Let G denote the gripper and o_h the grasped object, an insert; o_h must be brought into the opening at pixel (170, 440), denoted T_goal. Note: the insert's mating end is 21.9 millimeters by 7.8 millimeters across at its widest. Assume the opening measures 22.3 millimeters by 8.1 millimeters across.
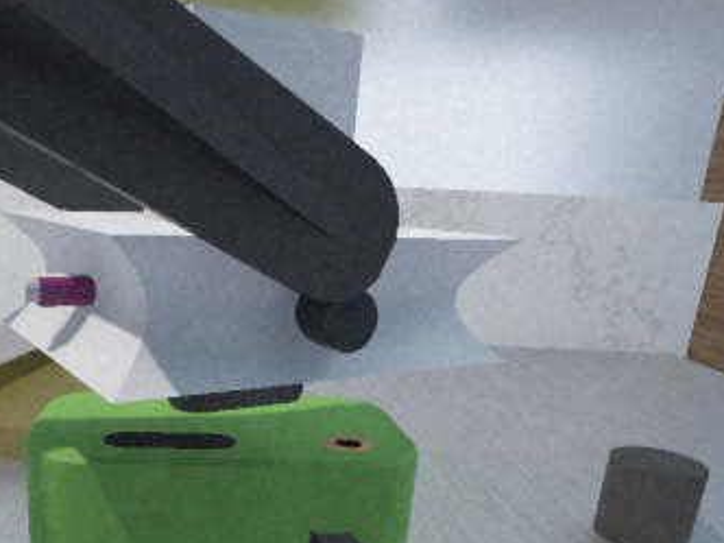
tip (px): [236, 401]
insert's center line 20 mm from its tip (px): [243, 262]
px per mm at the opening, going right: 6.0
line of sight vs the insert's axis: 74°
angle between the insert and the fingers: 65°
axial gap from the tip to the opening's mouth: 10.7 mm
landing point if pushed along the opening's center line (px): [233, 468]
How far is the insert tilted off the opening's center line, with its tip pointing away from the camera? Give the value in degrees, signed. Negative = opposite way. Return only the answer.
0
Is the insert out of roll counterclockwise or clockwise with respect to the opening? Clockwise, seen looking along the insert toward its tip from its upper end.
counterclockwise
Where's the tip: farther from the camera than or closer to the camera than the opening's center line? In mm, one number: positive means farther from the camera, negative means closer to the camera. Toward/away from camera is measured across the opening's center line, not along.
-12.0
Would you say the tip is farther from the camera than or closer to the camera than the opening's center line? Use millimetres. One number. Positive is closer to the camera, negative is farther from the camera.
12.0
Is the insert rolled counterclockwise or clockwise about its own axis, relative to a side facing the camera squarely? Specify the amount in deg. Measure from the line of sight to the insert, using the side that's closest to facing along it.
30° counterclockwise
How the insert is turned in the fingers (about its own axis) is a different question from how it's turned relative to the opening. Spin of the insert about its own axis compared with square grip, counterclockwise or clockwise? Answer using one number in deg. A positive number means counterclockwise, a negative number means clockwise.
0
